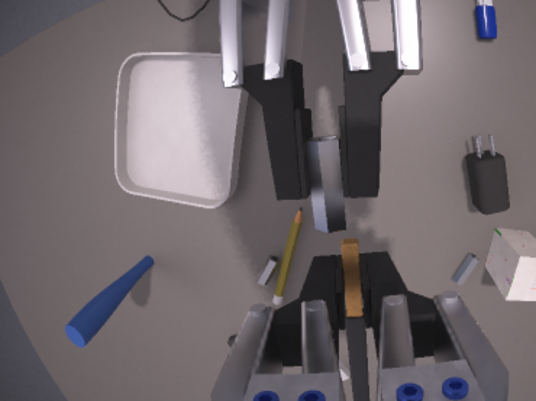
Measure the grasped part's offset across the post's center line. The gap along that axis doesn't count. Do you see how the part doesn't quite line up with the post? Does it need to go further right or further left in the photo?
It needs to go further right.
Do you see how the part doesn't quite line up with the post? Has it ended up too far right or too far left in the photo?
It's ended up too far left.
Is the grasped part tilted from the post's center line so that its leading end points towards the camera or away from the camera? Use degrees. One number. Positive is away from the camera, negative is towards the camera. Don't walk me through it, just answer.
2
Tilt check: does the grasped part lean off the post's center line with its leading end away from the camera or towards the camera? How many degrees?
Away, 2°
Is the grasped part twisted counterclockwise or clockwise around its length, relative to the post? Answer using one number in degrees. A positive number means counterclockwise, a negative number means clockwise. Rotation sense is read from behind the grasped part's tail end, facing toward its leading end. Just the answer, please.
-13
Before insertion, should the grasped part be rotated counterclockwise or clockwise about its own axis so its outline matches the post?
Counterclockwise
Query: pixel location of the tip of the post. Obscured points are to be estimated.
[349, 241]
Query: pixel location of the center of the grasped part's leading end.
[333, 226]
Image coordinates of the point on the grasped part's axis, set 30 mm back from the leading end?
[324, 144]
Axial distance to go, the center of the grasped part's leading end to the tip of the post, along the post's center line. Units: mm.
6.5 mm
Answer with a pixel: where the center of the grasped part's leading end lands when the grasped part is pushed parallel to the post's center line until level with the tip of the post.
[334, 242]
